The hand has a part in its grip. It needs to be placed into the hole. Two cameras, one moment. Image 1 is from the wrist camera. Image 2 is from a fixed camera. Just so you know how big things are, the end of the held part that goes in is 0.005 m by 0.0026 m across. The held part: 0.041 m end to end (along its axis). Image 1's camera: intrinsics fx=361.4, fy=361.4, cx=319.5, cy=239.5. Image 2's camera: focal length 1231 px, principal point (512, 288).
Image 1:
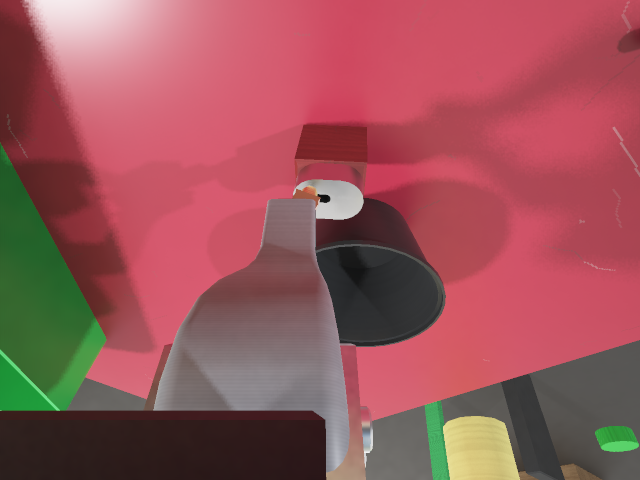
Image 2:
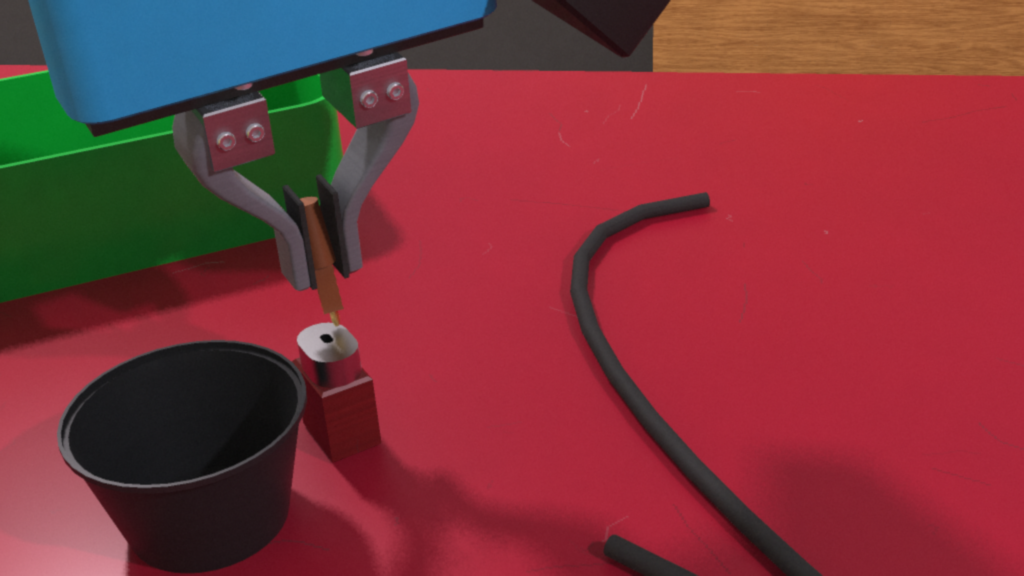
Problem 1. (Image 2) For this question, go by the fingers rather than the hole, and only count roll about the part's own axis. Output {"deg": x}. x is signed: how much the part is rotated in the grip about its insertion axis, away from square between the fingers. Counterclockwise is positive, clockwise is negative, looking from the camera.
{"deg": -14}
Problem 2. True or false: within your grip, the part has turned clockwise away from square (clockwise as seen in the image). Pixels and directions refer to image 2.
True
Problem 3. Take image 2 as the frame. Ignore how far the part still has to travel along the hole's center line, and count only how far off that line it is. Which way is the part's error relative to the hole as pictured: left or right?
Right
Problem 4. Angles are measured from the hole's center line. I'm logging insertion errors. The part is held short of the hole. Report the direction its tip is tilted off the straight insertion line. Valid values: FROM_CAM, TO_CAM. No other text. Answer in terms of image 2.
TO_CAM
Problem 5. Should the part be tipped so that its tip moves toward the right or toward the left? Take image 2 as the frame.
Its tip should move toward the left.
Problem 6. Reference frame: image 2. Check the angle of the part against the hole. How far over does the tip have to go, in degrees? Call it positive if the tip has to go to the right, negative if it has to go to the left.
-5°
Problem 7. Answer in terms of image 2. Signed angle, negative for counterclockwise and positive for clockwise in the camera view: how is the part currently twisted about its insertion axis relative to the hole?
14°
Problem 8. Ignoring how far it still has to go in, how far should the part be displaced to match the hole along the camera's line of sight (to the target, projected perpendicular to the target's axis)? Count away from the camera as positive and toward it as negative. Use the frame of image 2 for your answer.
-4 mm
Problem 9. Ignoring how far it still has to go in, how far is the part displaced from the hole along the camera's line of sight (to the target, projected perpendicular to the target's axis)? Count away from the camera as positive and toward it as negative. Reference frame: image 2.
+4 mm
